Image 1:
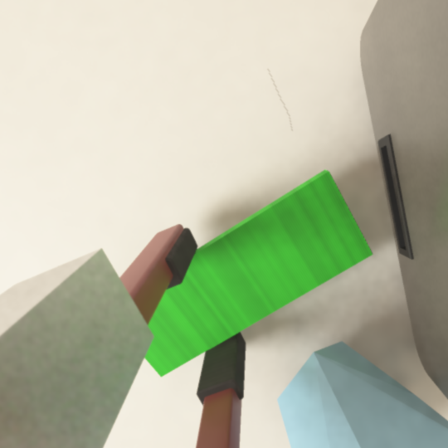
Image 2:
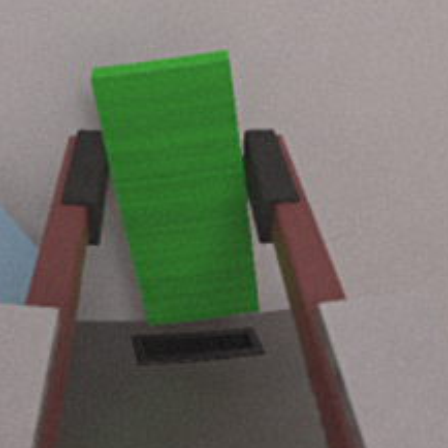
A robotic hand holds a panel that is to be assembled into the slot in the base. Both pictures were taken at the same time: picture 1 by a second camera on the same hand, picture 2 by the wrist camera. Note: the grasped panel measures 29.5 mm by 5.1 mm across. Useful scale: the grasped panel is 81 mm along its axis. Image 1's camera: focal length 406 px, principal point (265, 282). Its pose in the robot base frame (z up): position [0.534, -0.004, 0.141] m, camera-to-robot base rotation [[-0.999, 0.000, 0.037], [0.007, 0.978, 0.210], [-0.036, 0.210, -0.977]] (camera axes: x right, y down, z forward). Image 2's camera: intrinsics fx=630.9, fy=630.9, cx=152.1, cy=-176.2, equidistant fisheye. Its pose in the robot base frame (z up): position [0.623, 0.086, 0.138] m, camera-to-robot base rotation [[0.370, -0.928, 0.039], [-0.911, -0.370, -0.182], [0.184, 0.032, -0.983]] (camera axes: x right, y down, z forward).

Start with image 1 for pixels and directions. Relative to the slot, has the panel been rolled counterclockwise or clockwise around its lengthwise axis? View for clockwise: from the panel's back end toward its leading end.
Clockwise
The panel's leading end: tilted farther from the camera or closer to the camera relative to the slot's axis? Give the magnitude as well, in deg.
Closer, 1°
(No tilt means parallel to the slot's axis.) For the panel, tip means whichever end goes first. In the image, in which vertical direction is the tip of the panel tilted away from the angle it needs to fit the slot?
Up
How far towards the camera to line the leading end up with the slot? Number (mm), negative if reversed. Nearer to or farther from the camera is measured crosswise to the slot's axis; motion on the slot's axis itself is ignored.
0.7
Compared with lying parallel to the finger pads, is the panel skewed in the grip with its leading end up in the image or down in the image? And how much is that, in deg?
Up, 9°
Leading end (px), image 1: (349, 212)
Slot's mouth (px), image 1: (393, 199)
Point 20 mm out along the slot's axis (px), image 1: (327, 215)
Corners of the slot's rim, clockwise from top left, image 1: (380, 147), (386, 145), (406, 250), (399, 247)
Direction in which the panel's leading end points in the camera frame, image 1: [0.85, -0.51, -0.13]
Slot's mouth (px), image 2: (198, 344)
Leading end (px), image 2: (203, 313)
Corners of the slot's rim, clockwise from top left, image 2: (141, 340), (247, 332), (254, 347), (146, 356)
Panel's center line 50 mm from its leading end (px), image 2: (179, 177)
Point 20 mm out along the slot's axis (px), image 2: (211, 297)
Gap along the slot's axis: 13.2 mm
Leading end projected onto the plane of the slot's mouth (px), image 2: (195, 343)
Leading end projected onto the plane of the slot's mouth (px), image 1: (393, 201)
